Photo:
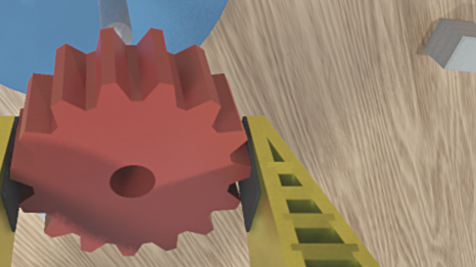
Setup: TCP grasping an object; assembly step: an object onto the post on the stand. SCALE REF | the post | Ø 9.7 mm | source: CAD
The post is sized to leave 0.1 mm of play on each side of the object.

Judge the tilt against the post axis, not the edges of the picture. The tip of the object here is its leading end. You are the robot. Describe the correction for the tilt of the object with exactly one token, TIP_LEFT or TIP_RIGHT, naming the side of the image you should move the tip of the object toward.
TIP_LEFT
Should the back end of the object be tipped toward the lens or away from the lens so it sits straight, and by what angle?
Toward the lens, 2.4°
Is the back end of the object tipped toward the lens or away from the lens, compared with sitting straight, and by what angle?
Away from the lens, 2.4°
